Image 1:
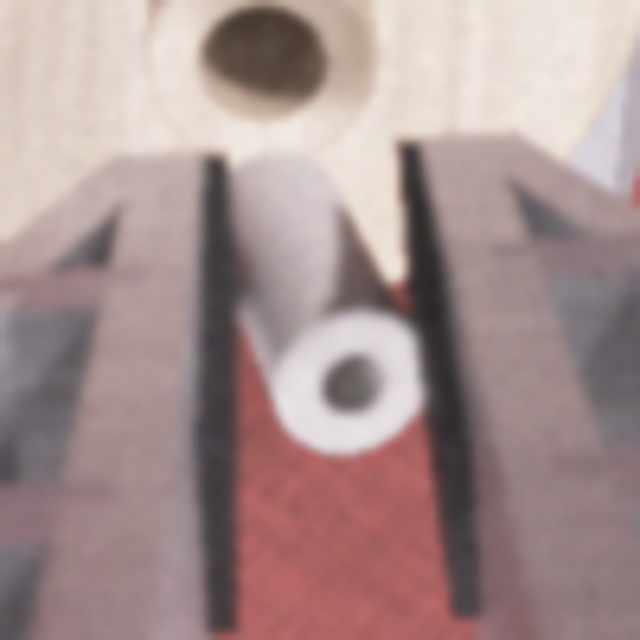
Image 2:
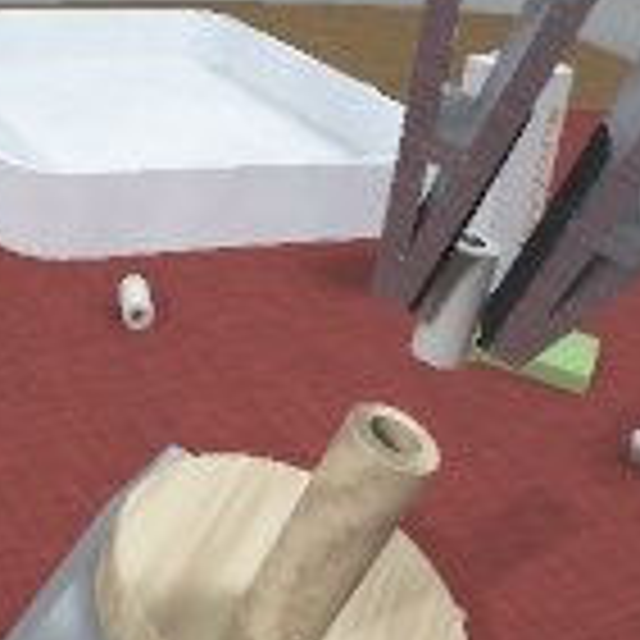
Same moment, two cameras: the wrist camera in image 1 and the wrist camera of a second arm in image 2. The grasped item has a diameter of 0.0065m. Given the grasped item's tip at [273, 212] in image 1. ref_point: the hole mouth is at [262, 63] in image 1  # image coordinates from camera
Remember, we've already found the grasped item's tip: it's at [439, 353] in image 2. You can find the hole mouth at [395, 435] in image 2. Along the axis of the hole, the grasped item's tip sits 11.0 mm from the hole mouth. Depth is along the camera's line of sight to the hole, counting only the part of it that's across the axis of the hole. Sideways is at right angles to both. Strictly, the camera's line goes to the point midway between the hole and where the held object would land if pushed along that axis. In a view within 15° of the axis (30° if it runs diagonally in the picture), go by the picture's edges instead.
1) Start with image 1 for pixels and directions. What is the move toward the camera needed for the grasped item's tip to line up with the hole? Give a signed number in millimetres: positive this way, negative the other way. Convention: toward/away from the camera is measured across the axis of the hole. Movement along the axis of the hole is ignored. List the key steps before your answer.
Image 1: tip at [273, 212], hole at [262, 63]
Image 2: tip at [439, 353], hole at [395, 435]
Let g be the gap along the axis, d the offset away from image 1's camera, and s the offset to the right in image 1
s ≈ 0.3 mm
In image 1 it looks 6.8 mm out along the axis: 0.47 g + 0.88 d = 6.8
In image 2 it looks 10.5 mm out along the axis: 0.87 g + 0.48 d - 0.08 s = 10.5
Solving: g = 11.1 mm, d = 1.8 mm
Answer: +1.8
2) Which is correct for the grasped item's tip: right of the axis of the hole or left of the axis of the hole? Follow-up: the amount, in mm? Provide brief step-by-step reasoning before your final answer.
Tip at [273, 212], hole at [262, 63]
Gap along the axis ≈ 11.0 mm
Pushed straight in, it lands at [269, 95]
Its miss has a component of 5.9 px right
Scale that way ≈ 19.61 px/mm
Offset = 5.9 / 19.61 = 0.3 mm
Answer: 0.3 mm right
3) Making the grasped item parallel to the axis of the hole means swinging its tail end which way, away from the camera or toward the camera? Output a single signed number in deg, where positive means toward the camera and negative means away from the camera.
-1
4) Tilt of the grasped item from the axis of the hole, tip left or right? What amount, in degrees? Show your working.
Tip at [273, 212]
10 mm back along its center line: [328, 329]
If it were straight, that would be at [279, 338]
The difference has a component of 49.7 px right
At about 23.15 px/mm, that's 49.7 / 23.15 = 2.1 mm
Its tail end leans asin(2.1 / 10) = 12° that way, so its tip points left
Answer: 12° left
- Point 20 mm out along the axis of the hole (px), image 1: [270, 288]
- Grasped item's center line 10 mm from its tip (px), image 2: [462, 274]
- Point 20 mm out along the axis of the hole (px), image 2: [478, 297]
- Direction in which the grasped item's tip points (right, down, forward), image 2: [-0.12, 0.77, 0.62]
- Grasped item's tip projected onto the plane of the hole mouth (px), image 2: [395, 426]
